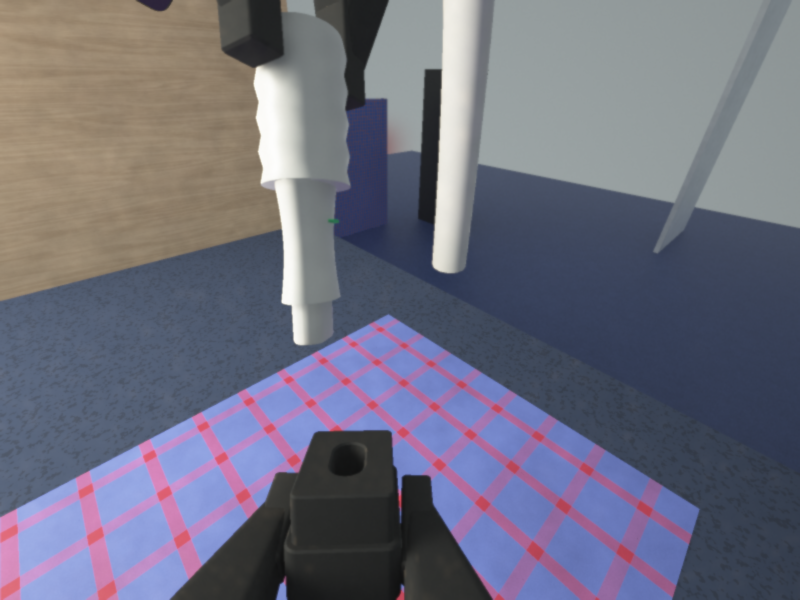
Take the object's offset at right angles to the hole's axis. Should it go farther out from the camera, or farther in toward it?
Farther in toward the camera, 6.6 mm.
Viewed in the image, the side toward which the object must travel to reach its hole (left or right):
Right
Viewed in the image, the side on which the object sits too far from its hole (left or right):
Left
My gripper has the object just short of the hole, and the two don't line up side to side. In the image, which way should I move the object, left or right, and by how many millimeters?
Right, 7.6 mm
